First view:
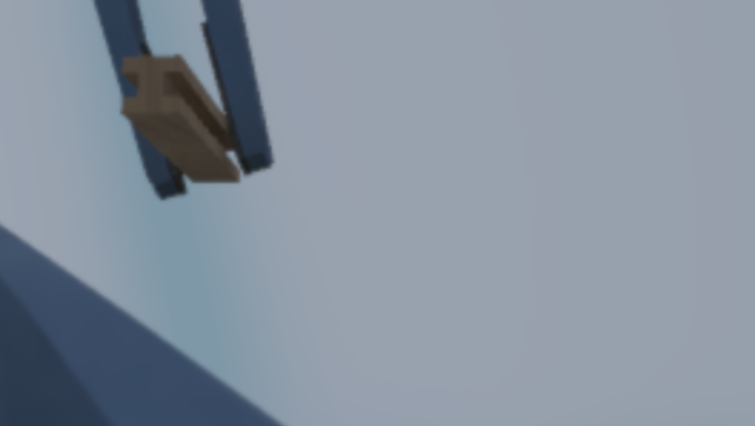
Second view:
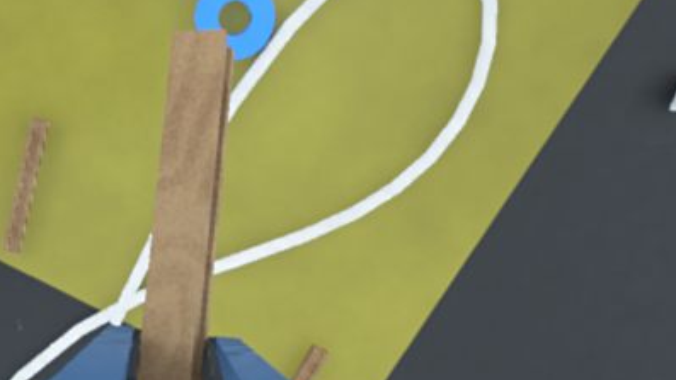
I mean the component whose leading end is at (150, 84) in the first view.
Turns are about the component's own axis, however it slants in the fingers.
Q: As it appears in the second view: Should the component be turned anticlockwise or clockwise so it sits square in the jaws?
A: clockwise

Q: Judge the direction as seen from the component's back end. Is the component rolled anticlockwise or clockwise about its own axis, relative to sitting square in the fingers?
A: anticlockwise

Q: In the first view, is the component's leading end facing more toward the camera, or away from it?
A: toward

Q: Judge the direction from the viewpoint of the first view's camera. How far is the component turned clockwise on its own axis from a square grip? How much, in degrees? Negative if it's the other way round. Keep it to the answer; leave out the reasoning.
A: 17
